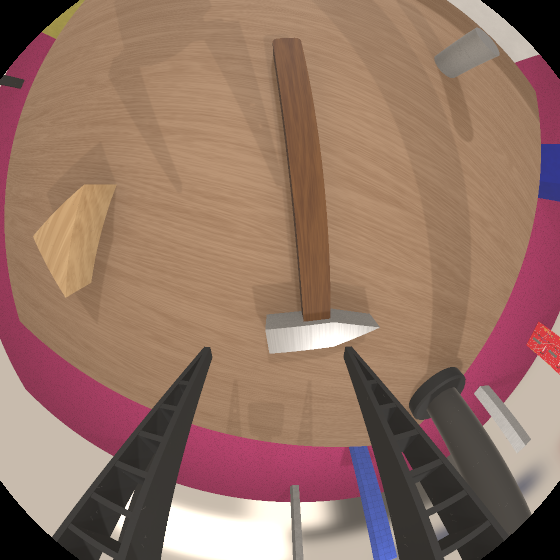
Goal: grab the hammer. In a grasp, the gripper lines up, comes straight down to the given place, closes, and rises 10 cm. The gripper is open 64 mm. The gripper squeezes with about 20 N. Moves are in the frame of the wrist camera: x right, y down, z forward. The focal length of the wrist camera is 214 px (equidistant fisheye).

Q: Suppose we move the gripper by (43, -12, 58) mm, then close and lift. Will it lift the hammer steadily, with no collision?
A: Yes
